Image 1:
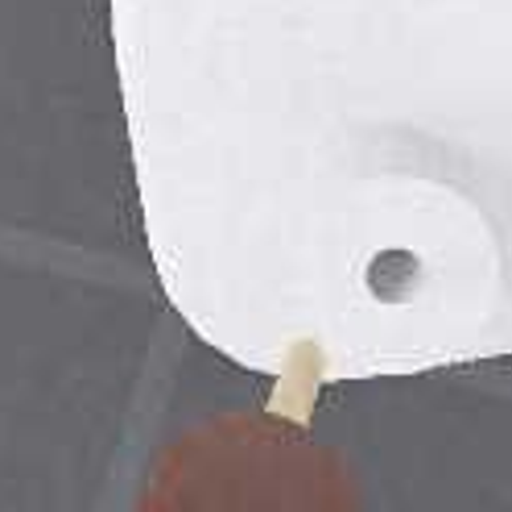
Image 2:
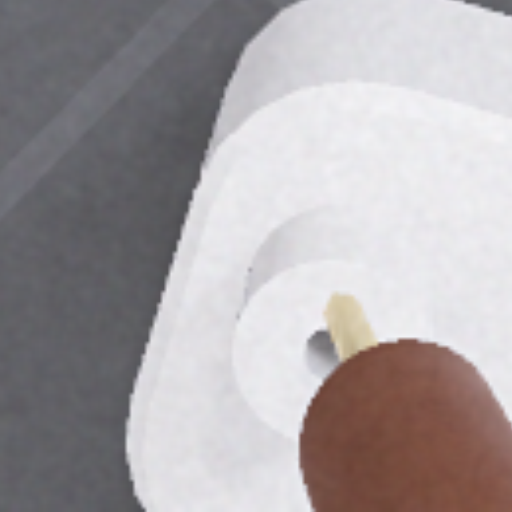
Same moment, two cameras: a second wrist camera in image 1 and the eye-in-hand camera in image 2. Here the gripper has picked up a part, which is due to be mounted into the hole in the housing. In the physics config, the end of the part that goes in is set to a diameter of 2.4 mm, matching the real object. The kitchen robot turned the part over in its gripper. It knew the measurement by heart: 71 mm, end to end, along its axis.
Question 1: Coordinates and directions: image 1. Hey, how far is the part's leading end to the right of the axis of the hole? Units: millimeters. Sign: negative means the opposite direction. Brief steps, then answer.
Tip at (313,338), hole at (395,276)
Gap along the axis ≈ 3.5 mm
Pushed straight in, it lands at (307,310)
Its miss has a component of 94.0 px to the left
Scale that way ≈ 16.23 px/mm
Offset = 94.0 / 16.23 = 5.8 mm
So: -5.8
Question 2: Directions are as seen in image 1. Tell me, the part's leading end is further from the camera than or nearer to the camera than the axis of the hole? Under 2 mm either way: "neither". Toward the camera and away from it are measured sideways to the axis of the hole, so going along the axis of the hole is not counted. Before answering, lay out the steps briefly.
Image 1: tip at (313,338), hole at (395,276)
Image 2: tip at (334,294), hole at (332,354)
Let g be the gap along the axis, d the offset away from image 1's camera, and s the offset to the right in image 1
s ≈ -5.8 mm
In image 1 it looks 2.1 mm out along the axis: 0.45 g + 0.89 d + 0.04 s = 2.1
In image 2 it looks -0.4 mm across the axis (right is positive): -1.0 d - 0.07 s = -0.4
Solving: g = 3.6 mm, d = 0.8 mm
So: neither
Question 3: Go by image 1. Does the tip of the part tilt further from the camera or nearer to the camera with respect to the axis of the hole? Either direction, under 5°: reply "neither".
further
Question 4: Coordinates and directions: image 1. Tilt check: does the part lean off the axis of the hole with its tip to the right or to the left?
right
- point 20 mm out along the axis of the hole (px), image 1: (446,449)
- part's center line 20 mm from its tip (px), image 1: (267,475)
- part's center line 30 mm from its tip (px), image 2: (418,479)
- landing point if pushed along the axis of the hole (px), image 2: (338,269)
